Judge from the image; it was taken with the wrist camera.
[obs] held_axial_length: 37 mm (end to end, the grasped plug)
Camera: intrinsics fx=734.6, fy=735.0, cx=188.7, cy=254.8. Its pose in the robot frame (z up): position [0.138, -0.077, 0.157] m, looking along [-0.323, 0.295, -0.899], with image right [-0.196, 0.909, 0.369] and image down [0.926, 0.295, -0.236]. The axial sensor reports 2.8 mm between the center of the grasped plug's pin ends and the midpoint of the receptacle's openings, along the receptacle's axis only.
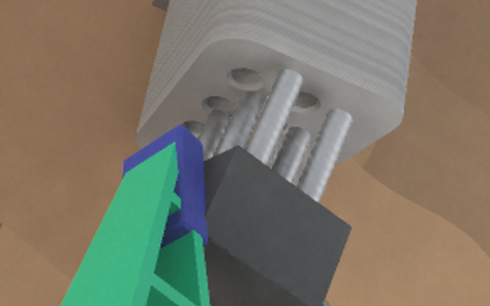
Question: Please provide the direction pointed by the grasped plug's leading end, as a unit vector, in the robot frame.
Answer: [-0.98, 0.20, 0.05]

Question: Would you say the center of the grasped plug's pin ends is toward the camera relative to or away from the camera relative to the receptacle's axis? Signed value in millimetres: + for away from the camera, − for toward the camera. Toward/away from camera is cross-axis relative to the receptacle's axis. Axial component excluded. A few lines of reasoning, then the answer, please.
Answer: Leading end at (276,116), receptacle at (245,117)
Gap along the axis ≈ 2.8 mm
Pushed straight in, it lands at (279,104)
Its miss has a component of 18.4 px toward the camera
Scale that way ≈ 2.64 px/mm
Offset = 18.4 / 2.64 = 7.0 mm
So: -7.0

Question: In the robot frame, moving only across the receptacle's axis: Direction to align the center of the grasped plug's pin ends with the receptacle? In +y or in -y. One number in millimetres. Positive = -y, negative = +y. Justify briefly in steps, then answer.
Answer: Move right ≈ -6.0 mm, along [0.00, 0.93, 0.37]
Move away from the camera ≈ 7.0 mm, along [0.00, 0.37, -0.93]
y: -6.0 × 0.93 + 7.0 × 0.37 = -3.0 mm
So: 3.0

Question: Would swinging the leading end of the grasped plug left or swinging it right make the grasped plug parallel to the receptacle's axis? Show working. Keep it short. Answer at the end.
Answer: Leading end at (276,116)
30 mm back along its center line: (217,250)
If it were straight, that would be at (250,261)
The difference has a component of 34.4 px left
At about 5.59 px/mm, that's 34.4 / 5.59 = 6.2 mm
Its back end leans asin(6.2 / 30) = 12° that way, so its leading end points right
So: left

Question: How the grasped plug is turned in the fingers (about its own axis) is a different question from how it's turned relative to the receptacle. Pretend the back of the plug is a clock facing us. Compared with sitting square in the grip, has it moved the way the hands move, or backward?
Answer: It has moved backward, 17°.

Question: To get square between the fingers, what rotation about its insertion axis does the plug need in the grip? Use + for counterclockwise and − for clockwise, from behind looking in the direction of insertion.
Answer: -17°

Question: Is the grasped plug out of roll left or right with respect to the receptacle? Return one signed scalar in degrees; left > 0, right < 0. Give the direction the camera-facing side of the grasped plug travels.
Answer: -8

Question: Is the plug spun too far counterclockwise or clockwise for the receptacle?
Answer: Clockwise

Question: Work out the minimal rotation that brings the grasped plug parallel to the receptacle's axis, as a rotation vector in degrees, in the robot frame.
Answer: [0, -3, 11]

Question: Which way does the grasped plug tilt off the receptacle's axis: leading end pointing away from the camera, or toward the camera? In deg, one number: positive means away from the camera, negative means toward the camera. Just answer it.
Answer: 1

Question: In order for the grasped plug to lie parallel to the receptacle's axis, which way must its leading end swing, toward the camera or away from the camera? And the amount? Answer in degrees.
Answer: toward, 1°

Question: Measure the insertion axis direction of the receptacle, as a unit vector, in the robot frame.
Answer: [-1.00, 0.00, 0.00]

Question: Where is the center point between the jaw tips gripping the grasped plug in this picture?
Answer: (226,211)

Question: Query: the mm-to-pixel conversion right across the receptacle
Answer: 4.9

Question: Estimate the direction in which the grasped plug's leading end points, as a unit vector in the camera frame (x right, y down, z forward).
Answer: [0.39, -0.86, 0.33]
